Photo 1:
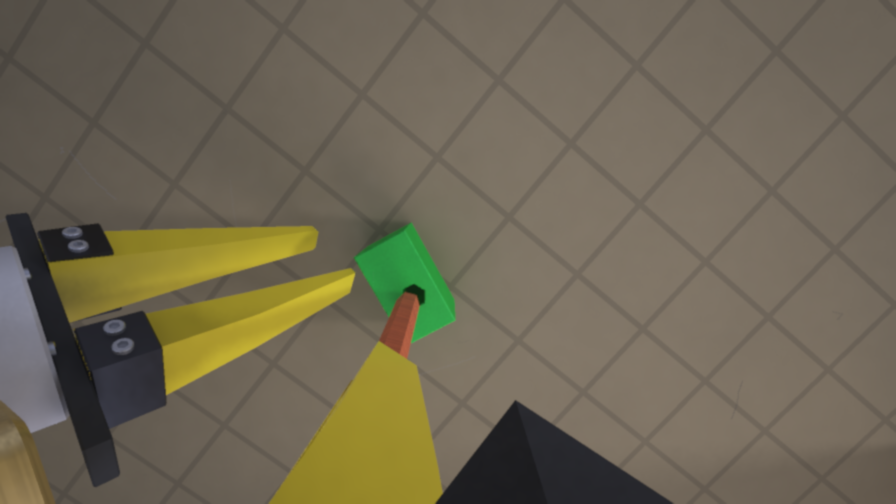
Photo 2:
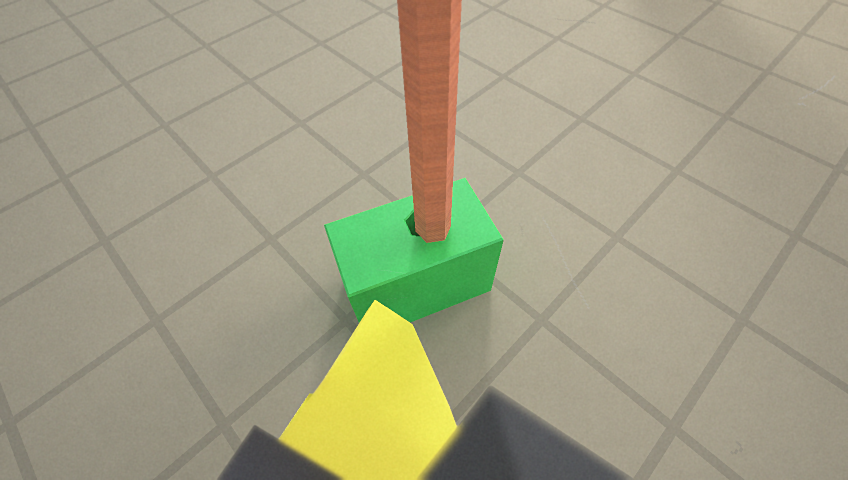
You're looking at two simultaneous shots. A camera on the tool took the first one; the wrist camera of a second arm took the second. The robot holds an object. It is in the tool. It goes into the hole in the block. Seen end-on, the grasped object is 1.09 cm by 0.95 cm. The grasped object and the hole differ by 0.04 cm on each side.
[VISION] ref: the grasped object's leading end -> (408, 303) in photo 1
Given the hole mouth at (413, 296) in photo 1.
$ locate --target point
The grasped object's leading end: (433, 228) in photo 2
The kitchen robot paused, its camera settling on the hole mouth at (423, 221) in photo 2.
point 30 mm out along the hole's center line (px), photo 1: (406, 317)
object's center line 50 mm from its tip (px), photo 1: (394, 344)
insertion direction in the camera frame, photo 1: [0.00, -0.17, 0.99]
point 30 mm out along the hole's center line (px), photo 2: (420, 151)
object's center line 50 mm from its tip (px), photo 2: (431, 89)
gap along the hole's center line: 0.1 mm
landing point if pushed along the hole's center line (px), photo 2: (433, 229)
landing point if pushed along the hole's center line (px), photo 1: (408, 302)

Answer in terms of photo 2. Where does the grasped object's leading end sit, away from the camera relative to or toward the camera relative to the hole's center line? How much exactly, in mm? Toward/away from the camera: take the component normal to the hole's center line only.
toward, 2.8 mm

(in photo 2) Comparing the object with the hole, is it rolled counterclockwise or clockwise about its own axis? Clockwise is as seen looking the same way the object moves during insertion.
counterclockwise

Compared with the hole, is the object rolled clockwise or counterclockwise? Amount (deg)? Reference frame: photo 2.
counterclockwise, 16 degrees
